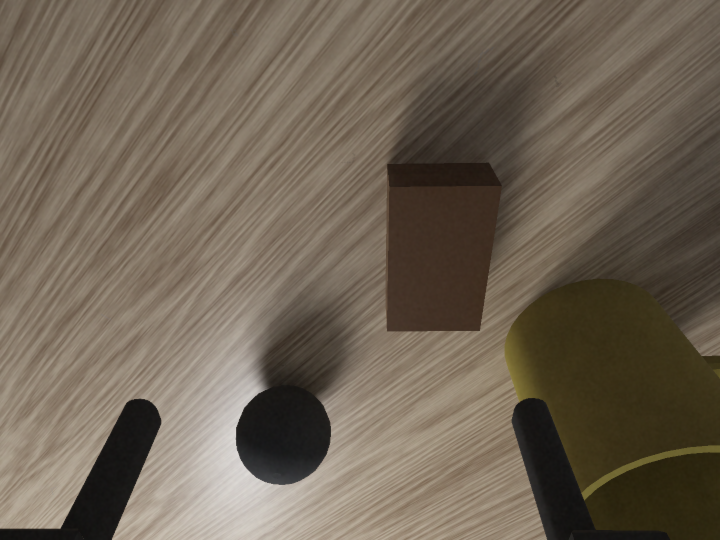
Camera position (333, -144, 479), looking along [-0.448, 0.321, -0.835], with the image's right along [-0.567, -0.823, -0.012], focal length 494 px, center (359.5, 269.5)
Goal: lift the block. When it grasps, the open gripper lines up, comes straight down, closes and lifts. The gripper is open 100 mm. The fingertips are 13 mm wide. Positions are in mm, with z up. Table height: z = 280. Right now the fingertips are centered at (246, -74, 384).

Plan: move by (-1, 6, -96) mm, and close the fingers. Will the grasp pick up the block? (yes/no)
no

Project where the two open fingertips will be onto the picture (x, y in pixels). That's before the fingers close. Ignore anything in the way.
(227, 251) and (448, 249)

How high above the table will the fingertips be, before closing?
7 mm

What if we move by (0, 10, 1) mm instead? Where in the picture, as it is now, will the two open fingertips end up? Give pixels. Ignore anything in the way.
(137, 425) and (481, 425)

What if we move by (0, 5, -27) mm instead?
(180, 352) and (479, 351)

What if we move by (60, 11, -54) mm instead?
(58, 192) and (361, 189)

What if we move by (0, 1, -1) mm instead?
(160, 409) and (508, 409)
